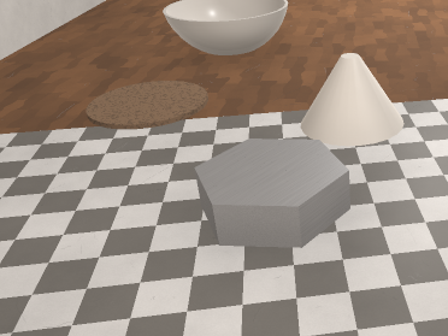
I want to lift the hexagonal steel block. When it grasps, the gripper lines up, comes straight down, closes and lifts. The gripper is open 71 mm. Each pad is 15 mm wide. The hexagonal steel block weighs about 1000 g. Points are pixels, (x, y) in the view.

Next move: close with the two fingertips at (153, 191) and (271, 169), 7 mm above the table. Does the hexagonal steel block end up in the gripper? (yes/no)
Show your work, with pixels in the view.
Way in: a finger hits the hexagonal steel block at (281, 147).
Answer: no
